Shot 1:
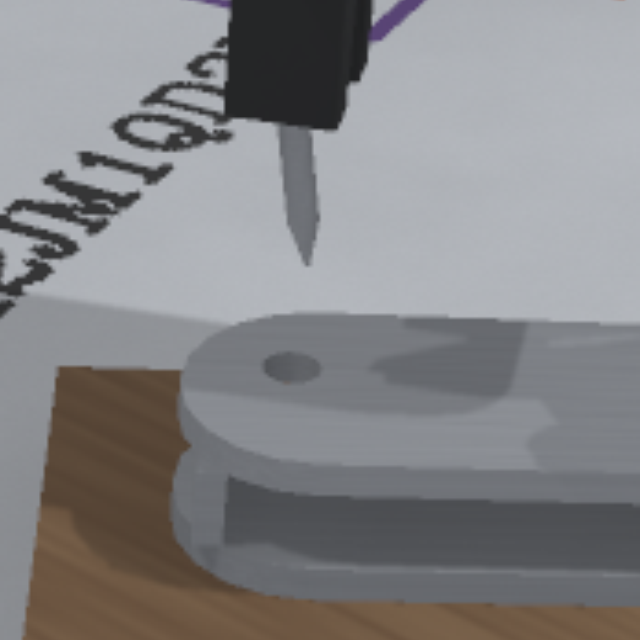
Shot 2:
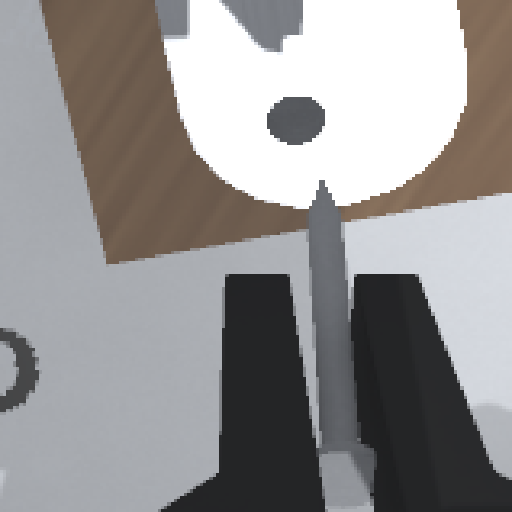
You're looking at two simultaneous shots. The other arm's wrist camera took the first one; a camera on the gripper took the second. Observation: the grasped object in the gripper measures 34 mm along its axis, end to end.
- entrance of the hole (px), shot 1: (291, 367)
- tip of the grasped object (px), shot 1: (307, 266)
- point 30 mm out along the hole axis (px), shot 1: (315, 93)
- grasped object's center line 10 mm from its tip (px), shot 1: (298, 170)
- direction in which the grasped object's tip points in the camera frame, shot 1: [0.06, 0.97, 0.23]
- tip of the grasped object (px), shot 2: (321, 181)
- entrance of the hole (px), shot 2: (296, 120)
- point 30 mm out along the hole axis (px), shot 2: (331, 308)
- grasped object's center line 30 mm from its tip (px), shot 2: (340, 441)
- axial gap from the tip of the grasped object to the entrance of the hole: 12 mm
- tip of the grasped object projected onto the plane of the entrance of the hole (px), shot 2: (308, 112)
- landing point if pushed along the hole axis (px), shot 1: (298, 374)
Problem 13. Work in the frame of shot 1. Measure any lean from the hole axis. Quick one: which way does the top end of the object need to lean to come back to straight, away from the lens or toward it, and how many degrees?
Toward the lens, 5°
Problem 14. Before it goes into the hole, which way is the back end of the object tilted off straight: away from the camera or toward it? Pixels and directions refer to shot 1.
The back end is tilted 5° away from the camera.
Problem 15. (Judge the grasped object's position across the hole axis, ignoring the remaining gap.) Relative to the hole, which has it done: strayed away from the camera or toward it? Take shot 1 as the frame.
toward
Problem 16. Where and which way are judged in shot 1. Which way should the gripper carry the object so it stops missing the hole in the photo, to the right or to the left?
It should carry it to the left.
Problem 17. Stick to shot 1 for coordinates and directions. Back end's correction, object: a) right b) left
a
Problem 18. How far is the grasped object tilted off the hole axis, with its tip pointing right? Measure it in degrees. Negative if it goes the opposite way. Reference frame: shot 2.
+5
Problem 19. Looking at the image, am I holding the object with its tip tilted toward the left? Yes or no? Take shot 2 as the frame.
No
